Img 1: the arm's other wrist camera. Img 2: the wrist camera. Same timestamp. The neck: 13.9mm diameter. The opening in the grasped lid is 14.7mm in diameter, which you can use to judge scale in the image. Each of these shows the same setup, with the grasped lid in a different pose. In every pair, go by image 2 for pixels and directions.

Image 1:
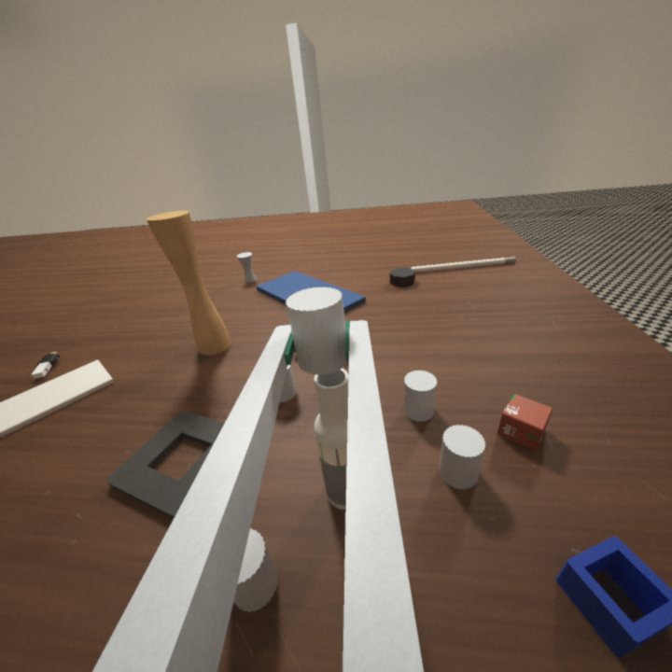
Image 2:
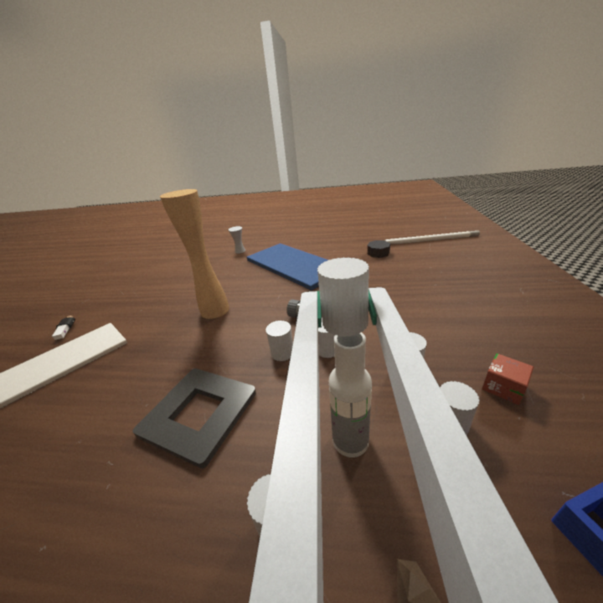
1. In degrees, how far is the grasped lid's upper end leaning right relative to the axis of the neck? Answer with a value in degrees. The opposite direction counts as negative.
-1
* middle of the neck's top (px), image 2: [349, 338]
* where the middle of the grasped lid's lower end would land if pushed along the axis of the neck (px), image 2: [345, 338]
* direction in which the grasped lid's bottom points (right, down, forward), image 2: [0.11, 0.86, 0.50]
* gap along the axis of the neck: 8.9 mm

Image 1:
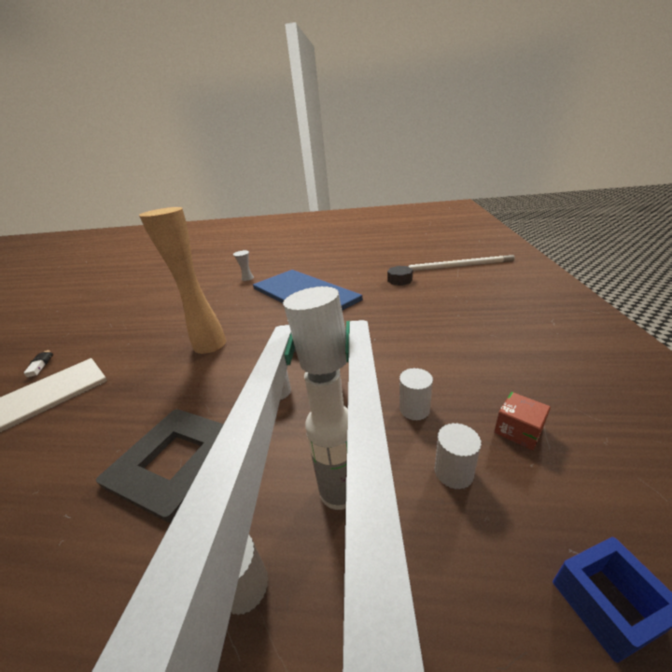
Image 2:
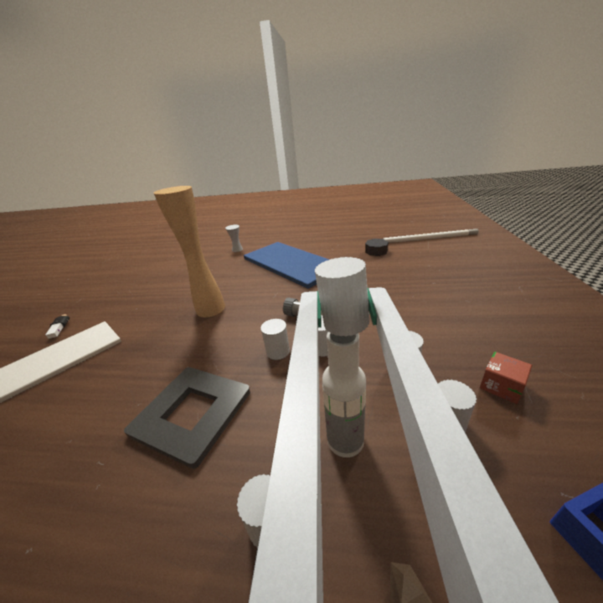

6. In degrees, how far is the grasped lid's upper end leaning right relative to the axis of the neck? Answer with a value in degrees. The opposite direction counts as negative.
-5
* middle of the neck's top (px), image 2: [342, 335]
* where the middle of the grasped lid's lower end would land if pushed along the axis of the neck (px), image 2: [346, 332]
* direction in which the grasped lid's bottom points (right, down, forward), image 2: [0.17, 0.86, 0.47]
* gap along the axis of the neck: 5.7 mm

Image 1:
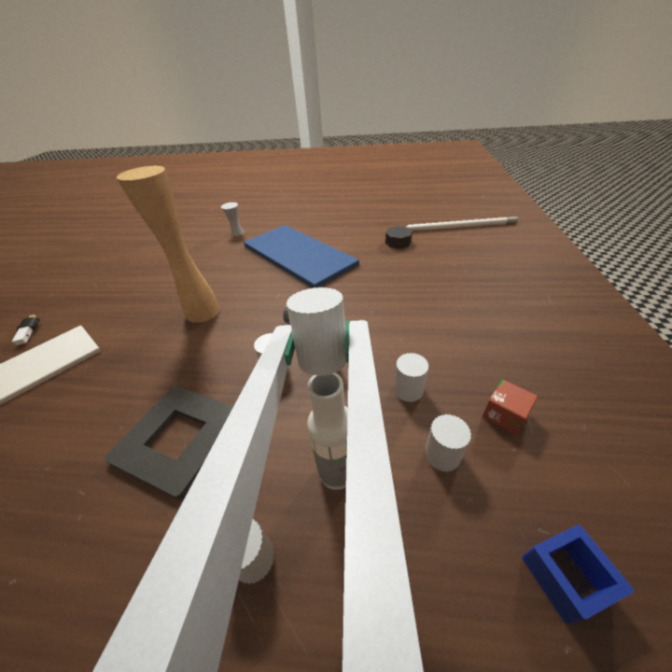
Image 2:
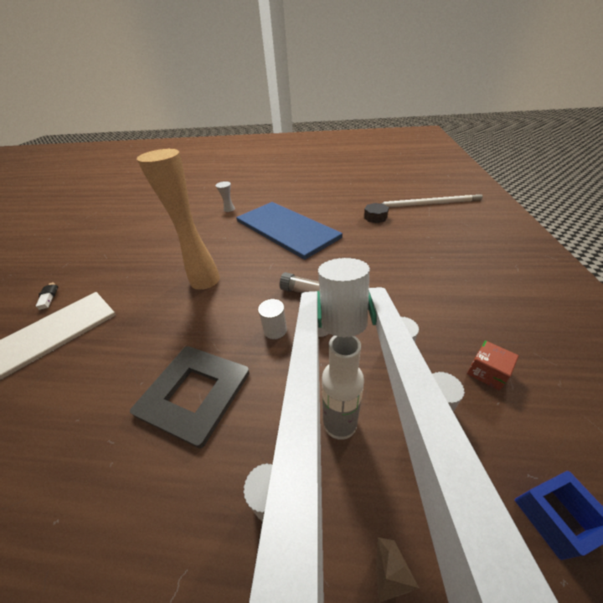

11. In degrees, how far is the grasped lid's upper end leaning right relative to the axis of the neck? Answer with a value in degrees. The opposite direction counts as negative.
-4
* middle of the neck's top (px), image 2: [345, 344]
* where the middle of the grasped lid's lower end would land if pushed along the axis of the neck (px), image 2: [343, 336]
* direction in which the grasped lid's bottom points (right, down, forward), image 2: [0.10, 0.84, 0.53]
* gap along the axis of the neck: 9.2 mm

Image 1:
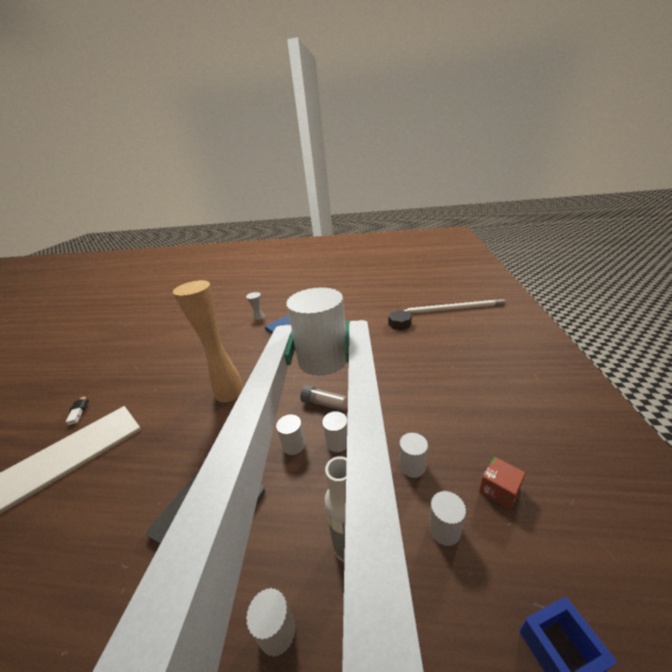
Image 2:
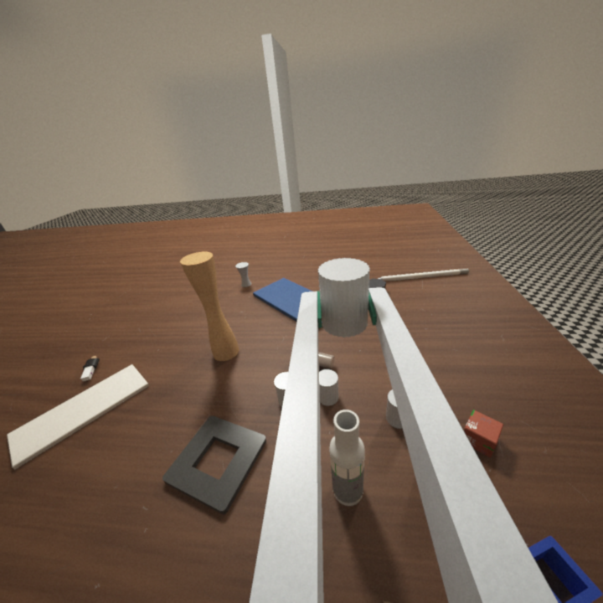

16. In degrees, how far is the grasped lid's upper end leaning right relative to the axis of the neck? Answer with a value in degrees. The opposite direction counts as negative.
0
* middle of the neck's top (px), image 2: [346, 420]
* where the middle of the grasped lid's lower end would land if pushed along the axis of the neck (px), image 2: [346, 420]
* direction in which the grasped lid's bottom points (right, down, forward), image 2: [0.10, 0.84, 0.53]
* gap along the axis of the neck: 66.9 mm
